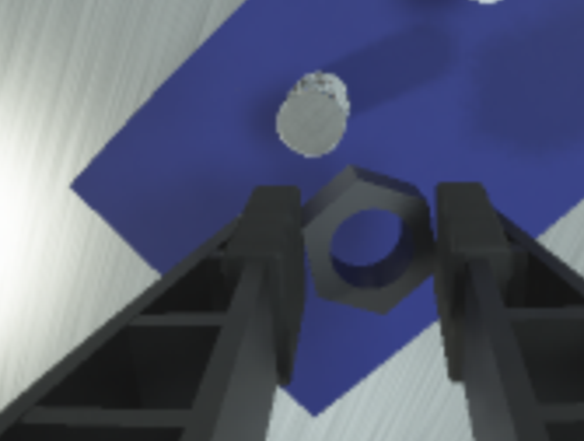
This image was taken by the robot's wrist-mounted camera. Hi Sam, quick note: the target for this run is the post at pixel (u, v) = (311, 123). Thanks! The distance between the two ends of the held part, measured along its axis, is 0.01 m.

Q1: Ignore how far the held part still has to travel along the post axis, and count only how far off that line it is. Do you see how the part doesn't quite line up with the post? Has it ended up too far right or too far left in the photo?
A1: It's ended up too far right.

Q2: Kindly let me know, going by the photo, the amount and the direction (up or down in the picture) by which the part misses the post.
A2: Down, 15.2 mm

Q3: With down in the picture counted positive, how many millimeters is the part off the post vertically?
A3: 15.2 mm

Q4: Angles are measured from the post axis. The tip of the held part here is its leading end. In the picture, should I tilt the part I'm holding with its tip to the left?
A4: No

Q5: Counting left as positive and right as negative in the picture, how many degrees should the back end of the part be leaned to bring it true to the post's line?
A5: 9°
